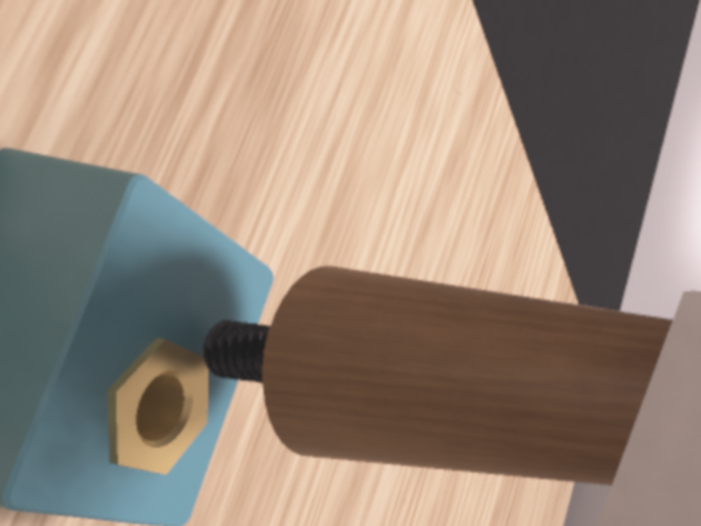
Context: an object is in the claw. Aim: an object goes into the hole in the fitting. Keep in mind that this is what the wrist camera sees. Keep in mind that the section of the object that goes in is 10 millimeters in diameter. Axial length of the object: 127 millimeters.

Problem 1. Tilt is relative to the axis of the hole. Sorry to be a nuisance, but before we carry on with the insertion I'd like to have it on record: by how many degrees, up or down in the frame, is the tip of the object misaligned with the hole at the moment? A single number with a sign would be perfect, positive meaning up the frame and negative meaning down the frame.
-4°
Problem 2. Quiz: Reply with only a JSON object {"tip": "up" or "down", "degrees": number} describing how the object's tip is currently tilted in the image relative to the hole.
{"tip": "down", "degrees": 4}
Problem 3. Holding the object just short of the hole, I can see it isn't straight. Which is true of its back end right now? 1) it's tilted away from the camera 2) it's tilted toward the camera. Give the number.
2
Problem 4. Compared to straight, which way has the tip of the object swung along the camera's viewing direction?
Away from the camera
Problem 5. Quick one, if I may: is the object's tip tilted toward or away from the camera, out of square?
Away
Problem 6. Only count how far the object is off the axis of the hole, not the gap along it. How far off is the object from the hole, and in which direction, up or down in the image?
11.4 mm up
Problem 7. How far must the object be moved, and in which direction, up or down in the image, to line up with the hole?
11.4 mm down
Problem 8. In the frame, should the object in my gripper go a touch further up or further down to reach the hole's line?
down
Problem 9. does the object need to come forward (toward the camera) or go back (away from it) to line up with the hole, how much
forward, 6.9 mm
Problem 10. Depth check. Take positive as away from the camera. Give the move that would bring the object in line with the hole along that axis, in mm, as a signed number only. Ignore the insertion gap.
-6.9
